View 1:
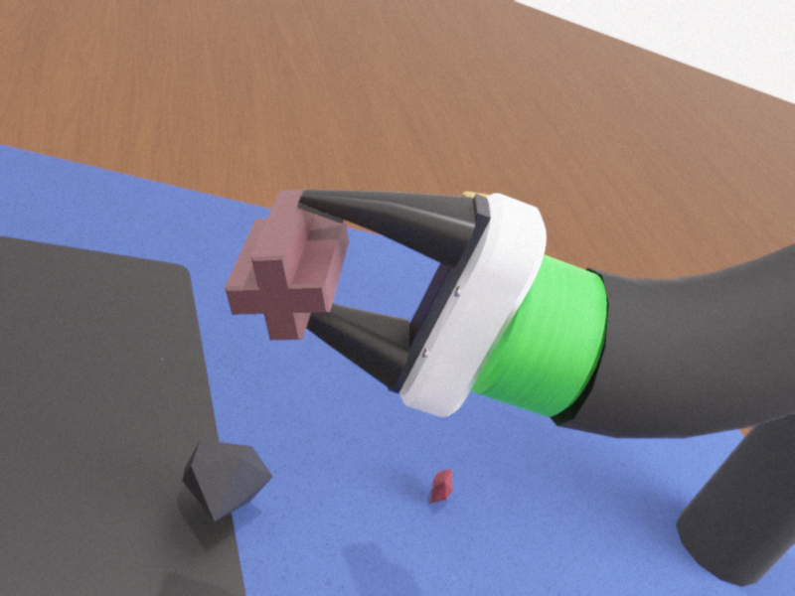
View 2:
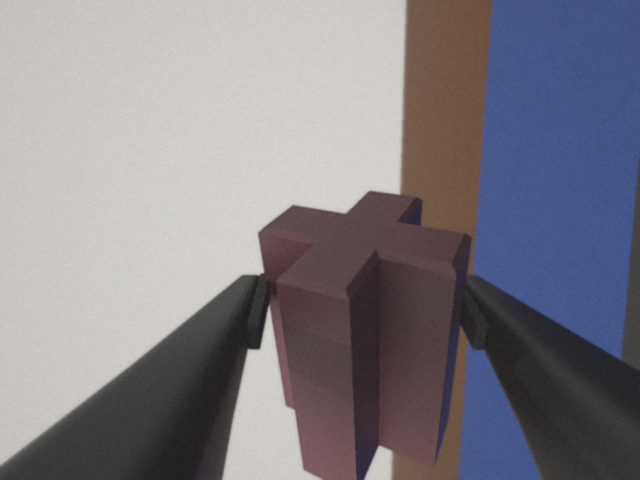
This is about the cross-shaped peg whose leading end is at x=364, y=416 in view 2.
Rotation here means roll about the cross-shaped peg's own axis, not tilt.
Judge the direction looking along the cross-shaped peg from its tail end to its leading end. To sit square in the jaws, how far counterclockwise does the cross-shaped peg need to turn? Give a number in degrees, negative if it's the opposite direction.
28.0
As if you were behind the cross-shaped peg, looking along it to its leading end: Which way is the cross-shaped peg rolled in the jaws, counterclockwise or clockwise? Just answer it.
clockwise
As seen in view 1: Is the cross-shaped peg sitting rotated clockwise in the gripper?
no
